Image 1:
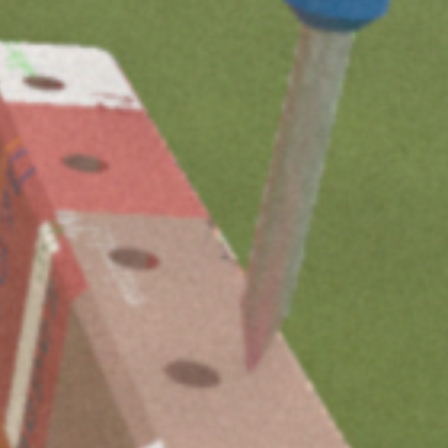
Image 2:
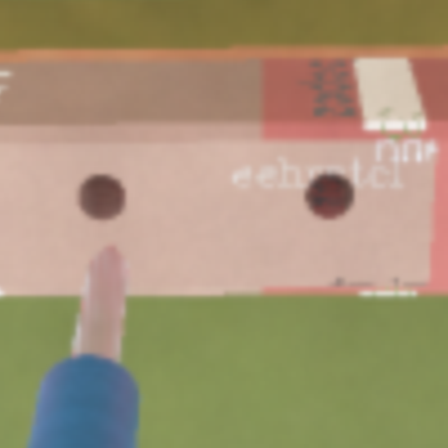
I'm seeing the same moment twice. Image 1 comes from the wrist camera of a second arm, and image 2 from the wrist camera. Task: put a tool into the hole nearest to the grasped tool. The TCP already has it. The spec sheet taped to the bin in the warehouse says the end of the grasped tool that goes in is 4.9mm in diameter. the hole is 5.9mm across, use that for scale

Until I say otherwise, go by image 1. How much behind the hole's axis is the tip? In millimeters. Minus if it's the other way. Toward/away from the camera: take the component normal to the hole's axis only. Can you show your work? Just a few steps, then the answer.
Image 1: tip at (249, 371), hole at (192, 374)
Image 2: tip at (111, 246), hole at (101, 197)
Let g be the gap along the axis, d the offset away from image 1's camera, and s the offset to the right in image 1
s ≈ 5.6 mm
In image 1 it looks 1.4 mm out along the axis: 0.9 g + 0.44 d - 0.01 s = 1.4
In image 2 it looks 2.8 mm across the axis (right is positive): 1.0 d - 0.04 s = 2.8
Solving: g = 0.1 mm, d = 3.0 mm
Final answer: 3.0
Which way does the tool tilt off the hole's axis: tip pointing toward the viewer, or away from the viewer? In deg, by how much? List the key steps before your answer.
Tip at (249, 371)
30 mm back along its center line: (313, 90)
If it were straight, that would be at (316, 94)
The difference has a component of 3.9 px away from the viewer
At about 3.46 px/mm, that's 3.9 / 3.46 = 1.1 mm
Its rear end leans asin(1.1 / 30) = 2° that way, so its tip points toward the viewer
Final answer: Toward, 2°
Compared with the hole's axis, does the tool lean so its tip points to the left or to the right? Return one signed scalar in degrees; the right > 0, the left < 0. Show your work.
Tip at (249, 371)
30 mm back along its center line: (313, 90)
If it were straight, that would be at (316, 94)
The difference has a component of 3.3 px to the left
At about 10.72 px/mm, that's 3.3 / 10.72 = 0.3 mm
Its rear end leans asin(0.3 / 30) = 1° that way, so its tip points to the right
Final answer: 1
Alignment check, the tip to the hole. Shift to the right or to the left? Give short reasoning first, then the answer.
Tip at (249, 371), hole at (192, 374)
Gap along the axis ≈ 0.2 mm
Pushed straight in, it lands at (249, 372)
Its miss has a component of 55.4 px to the right
Scale that way ≈ 9.97 px/mm
Offset = 55.4 / 9.97 = 5.6 mm
Final answer: Left
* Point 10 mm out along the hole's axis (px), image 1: (212, 285)
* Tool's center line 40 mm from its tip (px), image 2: (88, 406)
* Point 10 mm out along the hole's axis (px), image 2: (93, 229)
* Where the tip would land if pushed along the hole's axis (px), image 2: (111, 246)
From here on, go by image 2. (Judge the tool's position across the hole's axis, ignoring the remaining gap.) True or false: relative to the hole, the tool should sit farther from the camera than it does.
False
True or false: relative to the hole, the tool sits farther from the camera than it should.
True
